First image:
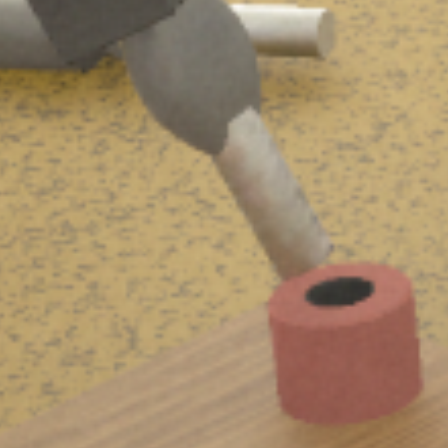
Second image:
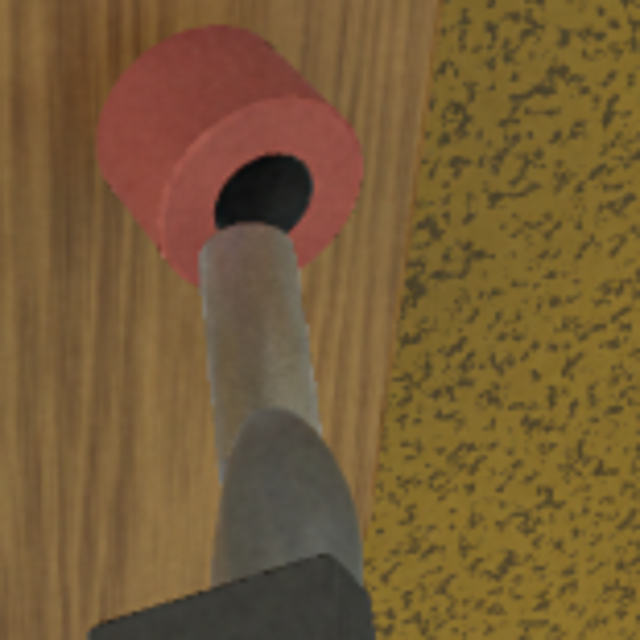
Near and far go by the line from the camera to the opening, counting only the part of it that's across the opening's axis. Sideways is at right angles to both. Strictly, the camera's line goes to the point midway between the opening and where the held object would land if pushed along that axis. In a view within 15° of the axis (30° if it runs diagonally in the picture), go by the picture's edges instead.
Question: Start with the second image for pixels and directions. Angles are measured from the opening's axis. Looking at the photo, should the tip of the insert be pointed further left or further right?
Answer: It should be pointed further left.
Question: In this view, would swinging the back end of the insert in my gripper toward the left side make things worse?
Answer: Yes
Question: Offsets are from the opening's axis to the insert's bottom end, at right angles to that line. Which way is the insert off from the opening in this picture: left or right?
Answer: left
